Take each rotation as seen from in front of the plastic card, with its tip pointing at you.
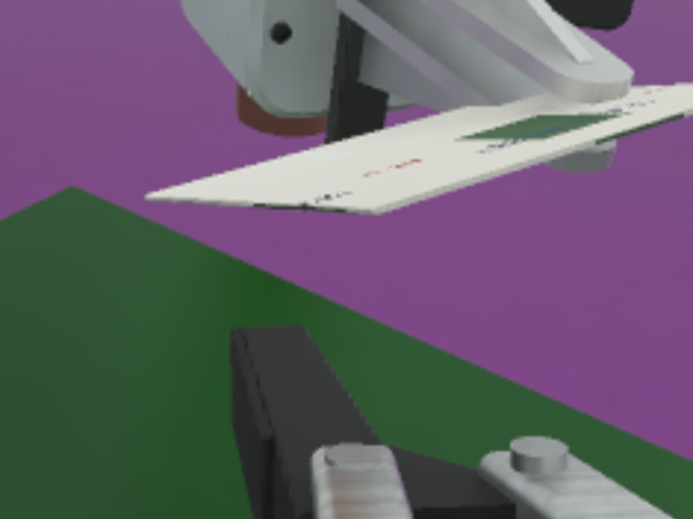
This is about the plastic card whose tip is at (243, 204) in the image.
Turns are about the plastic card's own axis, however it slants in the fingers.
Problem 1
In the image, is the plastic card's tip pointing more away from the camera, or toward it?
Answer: Toward

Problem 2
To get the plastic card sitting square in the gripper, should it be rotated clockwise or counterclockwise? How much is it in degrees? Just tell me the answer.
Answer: Clockwise, 23 degrees
